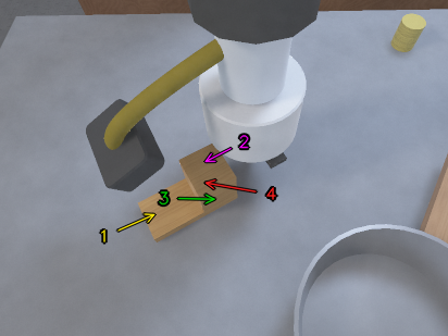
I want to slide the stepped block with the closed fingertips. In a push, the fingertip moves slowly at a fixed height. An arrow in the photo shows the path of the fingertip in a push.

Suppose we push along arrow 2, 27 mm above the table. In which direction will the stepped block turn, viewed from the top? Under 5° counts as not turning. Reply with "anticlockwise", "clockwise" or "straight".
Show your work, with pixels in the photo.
The push goes from (230, 148) to (205, 161).
In the photo, it goes mostly left.
The center of mass is at (200, 186).
The push's line passes above the center of mass.
Pushing left, above the center of mass, turns it counterclockwise.
Answer: anticlockwise
